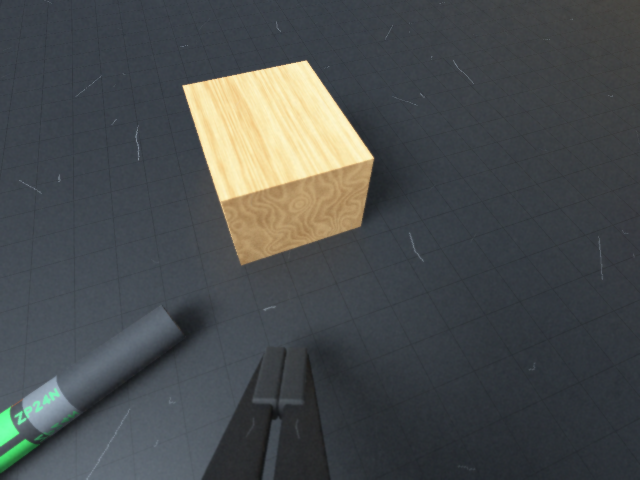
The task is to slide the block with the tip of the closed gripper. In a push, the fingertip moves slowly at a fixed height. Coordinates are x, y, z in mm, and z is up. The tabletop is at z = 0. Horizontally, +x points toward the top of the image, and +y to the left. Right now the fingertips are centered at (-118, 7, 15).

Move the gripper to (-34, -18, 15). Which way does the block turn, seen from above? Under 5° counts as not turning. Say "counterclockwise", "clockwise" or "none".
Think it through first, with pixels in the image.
The push goes from (286, 355) to (346, 183).
In the image, it goes mostly up.
The center of mass is at (275, 158). Projected to the push's height, it's at (276, 170).
The push's line passes right of the center of mass.
Pushing up, right of the center of mass, turns it counterclockwise.
Answer: counterclockwise
